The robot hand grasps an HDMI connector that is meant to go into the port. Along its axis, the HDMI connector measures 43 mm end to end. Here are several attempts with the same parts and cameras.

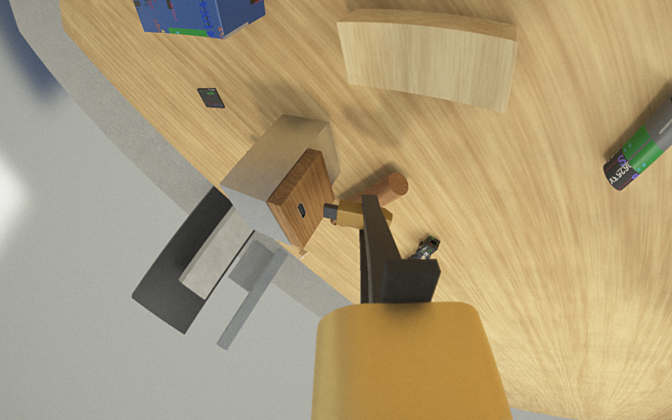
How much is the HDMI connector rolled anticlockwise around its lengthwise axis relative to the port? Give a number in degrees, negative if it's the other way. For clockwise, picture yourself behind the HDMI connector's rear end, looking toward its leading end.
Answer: 3
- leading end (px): [324, 209]
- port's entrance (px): [302, 210]
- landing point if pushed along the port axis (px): [297, 200]
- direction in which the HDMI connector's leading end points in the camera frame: [-0.98, -0.20, 0.07]
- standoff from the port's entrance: 21 mm

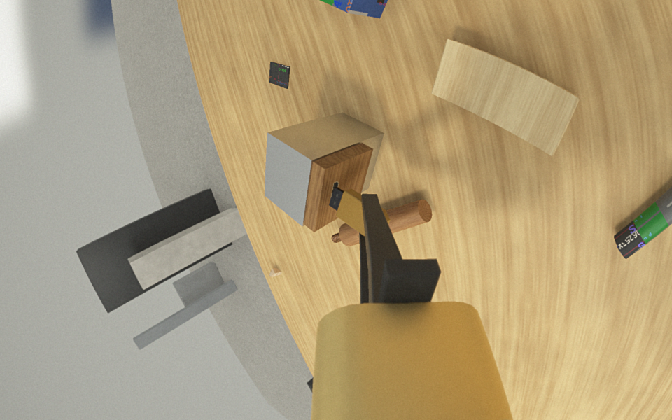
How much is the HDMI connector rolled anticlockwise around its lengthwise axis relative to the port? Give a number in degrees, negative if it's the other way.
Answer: -11
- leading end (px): [333, 195]
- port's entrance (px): [334, 190]
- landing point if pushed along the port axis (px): [329, 192]
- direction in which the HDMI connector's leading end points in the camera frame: [-0.73, -0.51, 0.45]
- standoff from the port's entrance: 4 mm

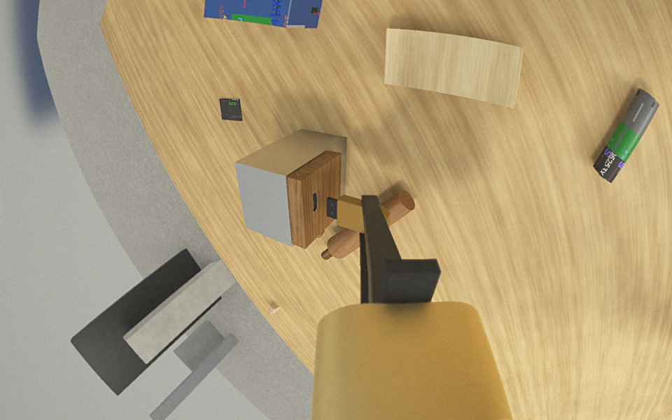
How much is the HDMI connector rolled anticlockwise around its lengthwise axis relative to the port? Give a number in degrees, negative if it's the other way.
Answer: 0
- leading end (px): [328, 205]
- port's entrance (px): [315, 201]
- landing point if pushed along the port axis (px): [315, 201]
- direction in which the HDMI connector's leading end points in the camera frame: [-0.87, -0.28, 0.40]
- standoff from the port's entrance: 10 mm
